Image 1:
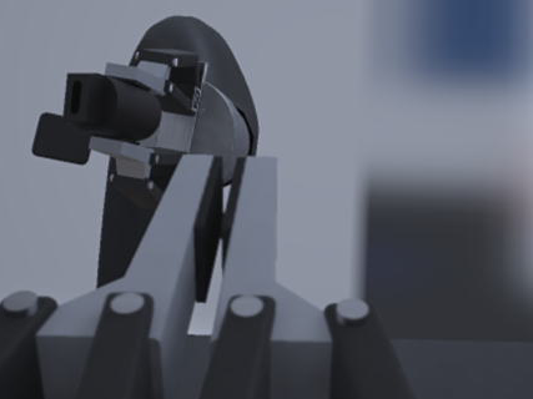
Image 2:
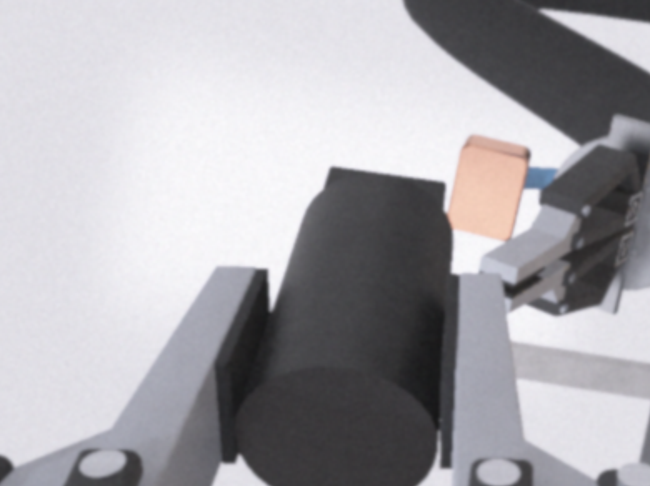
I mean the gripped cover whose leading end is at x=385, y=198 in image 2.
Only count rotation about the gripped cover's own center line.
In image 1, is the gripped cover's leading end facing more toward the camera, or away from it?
toward
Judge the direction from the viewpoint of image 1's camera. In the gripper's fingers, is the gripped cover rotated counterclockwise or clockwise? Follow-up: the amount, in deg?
counterclockwise, 7°
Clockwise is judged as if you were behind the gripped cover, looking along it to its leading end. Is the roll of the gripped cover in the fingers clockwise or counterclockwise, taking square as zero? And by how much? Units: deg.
clockwise, 7°
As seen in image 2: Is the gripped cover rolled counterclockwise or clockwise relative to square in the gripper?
clockwise
